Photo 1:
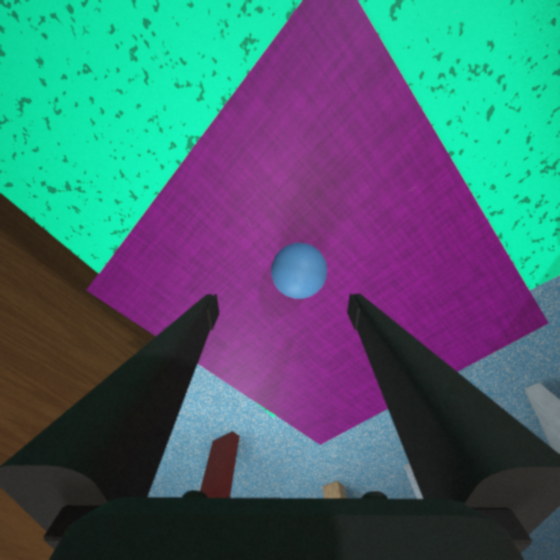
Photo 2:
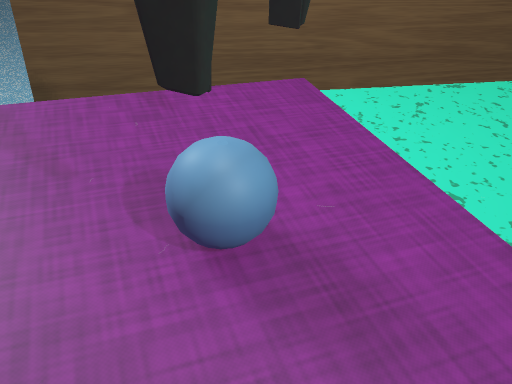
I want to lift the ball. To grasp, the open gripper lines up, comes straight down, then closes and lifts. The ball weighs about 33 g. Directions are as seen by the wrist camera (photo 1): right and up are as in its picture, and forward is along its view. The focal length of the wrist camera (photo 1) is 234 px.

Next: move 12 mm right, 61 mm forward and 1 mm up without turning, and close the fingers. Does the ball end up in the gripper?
No

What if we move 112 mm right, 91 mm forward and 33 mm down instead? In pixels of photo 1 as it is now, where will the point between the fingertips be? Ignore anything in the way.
(392, 326)

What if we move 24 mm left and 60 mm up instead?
(245, 206)
